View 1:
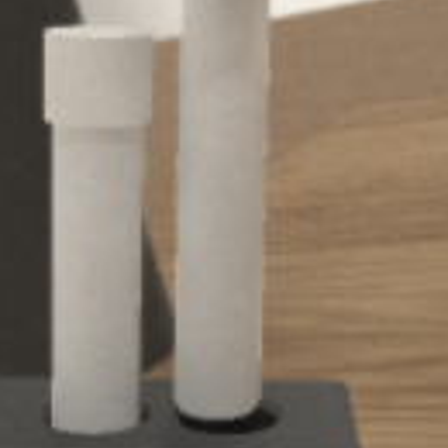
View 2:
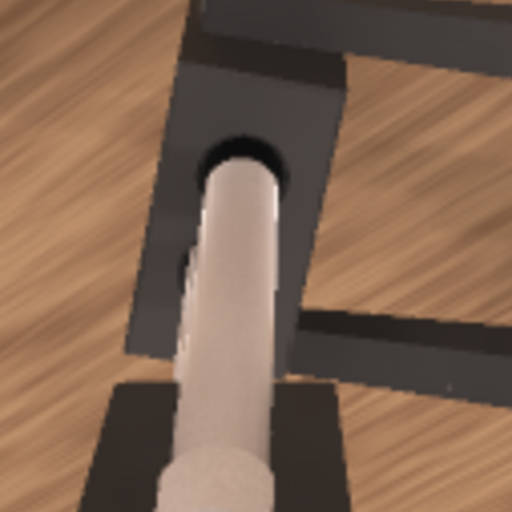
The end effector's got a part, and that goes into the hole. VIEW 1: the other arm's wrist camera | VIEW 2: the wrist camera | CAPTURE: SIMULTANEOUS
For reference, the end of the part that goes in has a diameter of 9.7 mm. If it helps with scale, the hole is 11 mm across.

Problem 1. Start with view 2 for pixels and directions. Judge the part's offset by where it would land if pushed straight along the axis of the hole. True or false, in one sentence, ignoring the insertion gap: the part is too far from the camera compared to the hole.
True, it is too far from the camera.
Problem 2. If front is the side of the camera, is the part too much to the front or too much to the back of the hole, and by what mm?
Too much to the back, 1 mm.
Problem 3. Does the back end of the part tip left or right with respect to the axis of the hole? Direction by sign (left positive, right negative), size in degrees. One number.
0
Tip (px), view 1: (217, 404)
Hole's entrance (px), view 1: (227, 413)
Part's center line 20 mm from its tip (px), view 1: (220, 232)
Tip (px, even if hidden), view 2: (241, 188)
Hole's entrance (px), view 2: (242, 177)
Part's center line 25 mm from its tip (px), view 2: (234, 278)
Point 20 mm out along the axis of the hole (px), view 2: (237, 245)
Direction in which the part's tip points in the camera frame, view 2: [-0.02, -0.28, 0.96]
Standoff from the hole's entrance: 1 mm
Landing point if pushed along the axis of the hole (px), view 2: (242, 185)
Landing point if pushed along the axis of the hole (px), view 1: (216, 413)
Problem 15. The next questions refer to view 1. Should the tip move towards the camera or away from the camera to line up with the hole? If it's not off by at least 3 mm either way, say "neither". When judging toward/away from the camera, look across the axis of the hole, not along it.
neither
